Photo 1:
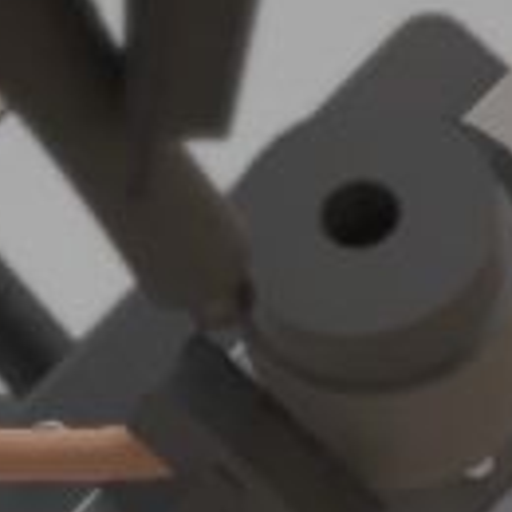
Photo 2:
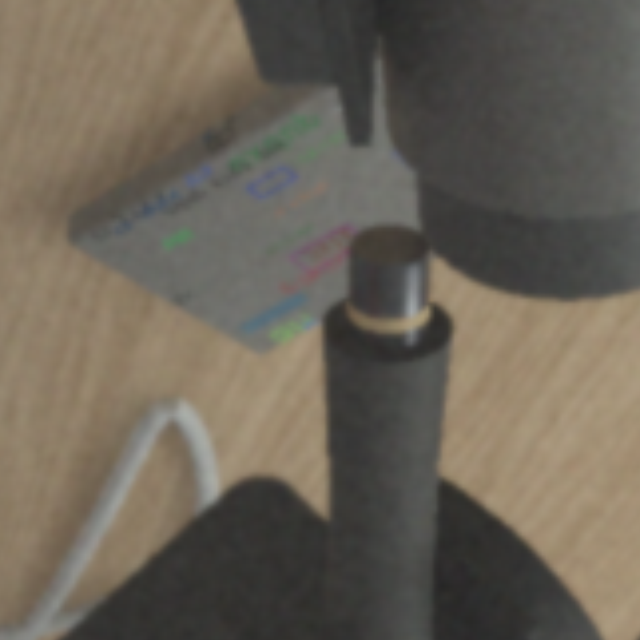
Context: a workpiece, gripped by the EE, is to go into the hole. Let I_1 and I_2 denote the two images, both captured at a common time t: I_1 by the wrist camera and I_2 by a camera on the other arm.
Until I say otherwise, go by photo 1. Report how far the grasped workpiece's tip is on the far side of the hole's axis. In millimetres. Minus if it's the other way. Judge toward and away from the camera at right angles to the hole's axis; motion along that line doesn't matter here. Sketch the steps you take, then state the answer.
Photo 1: tip at [222, 298], hole at [359, 214]
Photo 2: tip at [390, 244], hole at [569, 205]
Let g be the gap along the axis, d the offset away from photo 1's camera, and s the offset to the right in photo 1
s ≈ -10.9 mm
In photo 1 it looks -3.2 mm out along the axis: 0.53 g + 0.85 d + 0.06 s = -3.2
In photo 2 it looks 2.2 mm out along the axis: 0.81 g + 0.51 d - 0.3 s = 2.2
Solving: g = 0.9 mm, d = -3.6 mm
Answer: -3.6
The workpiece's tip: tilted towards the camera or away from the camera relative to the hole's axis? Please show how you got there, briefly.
Tip at [222, 298]
30 mm back along its center line: [48, 54]
If it were straight, that would be at [118, 47]
The difference has a component of 20.7 px away from the camera
At about 13.62 px/mm, that's 20.7 / 13.62 = 1.5 mm
Its rear end leans asin(1.5 / 30) = 3° that way, so its tip points towards the camera
Answer: towards
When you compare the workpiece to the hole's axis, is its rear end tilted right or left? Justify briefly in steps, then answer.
Tip at [222, 298]
30 mm back along its center line: [48, 54]
If it were straight, that would be at [118, 47]
The difference has a component of 69.1 px left
At about 17.49 px/mm, that's 69.1 / 17.49 = 4.0 mm
Its rear end leans asin(4.0 / 30) = 8° that way, so its tip points right
Answer: left
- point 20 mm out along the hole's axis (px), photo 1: [315, 48]
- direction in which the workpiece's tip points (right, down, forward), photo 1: [0.43, 0.46, 0.78]
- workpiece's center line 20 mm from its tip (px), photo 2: [382, 496]
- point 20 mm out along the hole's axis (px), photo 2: [573, 437]
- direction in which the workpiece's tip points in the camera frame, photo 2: [0.09, -0.86, -0.50]
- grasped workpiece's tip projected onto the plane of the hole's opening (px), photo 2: [389, 232]
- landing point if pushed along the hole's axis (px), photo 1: [225, 304]
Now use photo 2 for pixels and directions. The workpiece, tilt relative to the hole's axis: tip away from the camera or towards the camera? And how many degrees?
6° away
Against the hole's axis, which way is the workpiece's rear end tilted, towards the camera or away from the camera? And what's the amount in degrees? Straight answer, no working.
6° towards
